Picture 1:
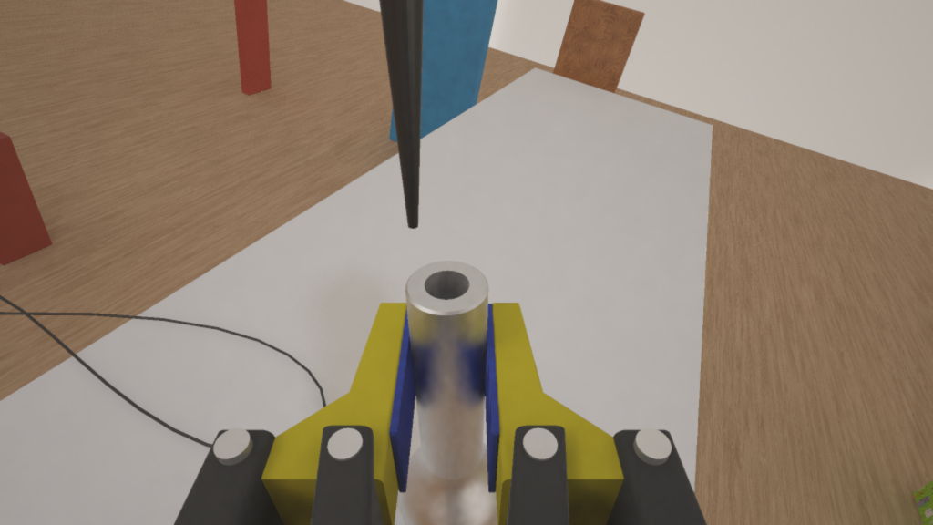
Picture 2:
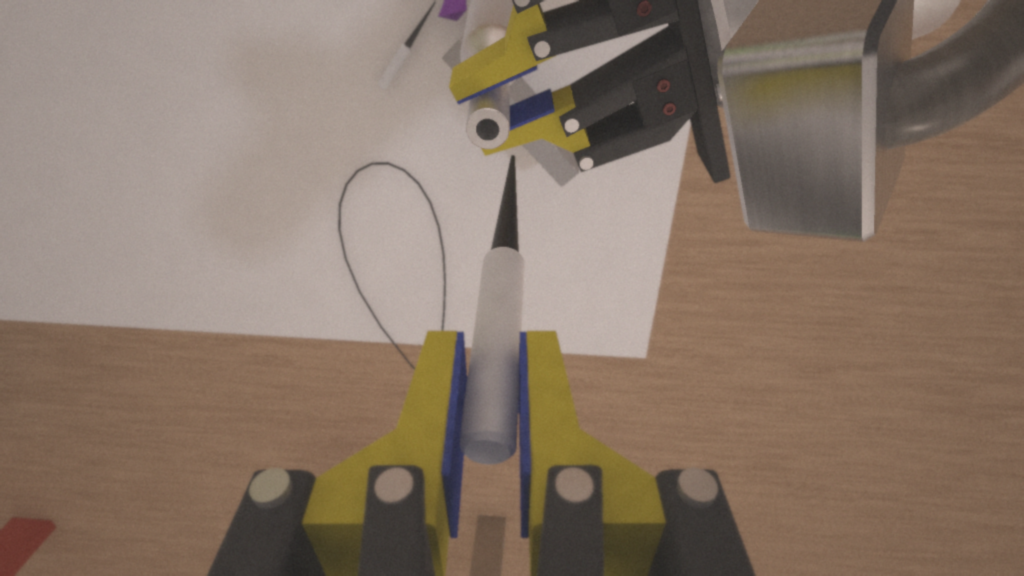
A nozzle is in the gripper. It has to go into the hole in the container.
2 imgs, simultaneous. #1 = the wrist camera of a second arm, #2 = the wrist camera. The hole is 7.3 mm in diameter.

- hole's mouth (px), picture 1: (446, 284)
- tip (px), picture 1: (413, 225)
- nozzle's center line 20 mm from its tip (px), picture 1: (404, 65)
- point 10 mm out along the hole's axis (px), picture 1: (445, 233)
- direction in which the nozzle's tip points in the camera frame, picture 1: [-0.02, 0.82, 0.57]
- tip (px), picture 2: (513, 157)
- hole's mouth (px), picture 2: (487, 129)
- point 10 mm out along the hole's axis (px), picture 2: (486, 145)
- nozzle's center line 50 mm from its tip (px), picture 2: (503, 270)
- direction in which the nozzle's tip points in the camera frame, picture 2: [0.04, -0.67, 0.74]
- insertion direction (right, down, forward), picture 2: [0.00, -0.67, 0.74]
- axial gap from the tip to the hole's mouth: 15.7 mm
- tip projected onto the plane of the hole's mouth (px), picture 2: (512, 132)
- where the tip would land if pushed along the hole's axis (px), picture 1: (420, 313)

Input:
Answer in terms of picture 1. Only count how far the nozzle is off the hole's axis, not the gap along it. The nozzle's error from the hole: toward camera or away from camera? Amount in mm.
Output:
Toward camera, 6.4 mm.

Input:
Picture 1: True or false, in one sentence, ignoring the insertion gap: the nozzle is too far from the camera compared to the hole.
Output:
False, it is not too far from the camera.

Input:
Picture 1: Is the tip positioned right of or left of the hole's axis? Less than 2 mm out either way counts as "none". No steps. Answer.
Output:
left

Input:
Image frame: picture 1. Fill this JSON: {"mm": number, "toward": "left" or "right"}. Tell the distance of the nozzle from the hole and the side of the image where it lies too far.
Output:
{"mm": 4.4, "toward": "left"}

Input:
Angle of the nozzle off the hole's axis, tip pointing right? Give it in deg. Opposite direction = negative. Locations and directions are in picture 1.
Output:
-1

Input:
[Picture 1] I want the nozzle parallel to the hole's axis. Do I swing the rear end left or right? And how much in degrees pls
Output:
left, 1°

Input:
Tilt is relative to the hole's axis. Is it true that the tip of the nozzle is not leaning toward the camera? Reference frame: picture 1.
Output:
No

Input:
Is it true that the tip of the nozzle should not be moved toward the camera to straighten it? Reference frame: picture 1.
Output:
Yes

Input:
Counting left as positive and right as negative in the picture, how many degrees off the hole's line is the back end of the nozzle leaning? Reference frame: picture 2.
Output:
3°

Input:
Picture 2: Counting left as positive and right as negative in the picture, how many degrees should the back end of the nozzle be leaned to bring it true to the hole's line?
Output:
-3°

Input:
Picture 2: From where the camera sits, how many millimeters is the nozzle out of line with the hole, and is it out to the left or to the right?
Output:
7.8 mm, to the right
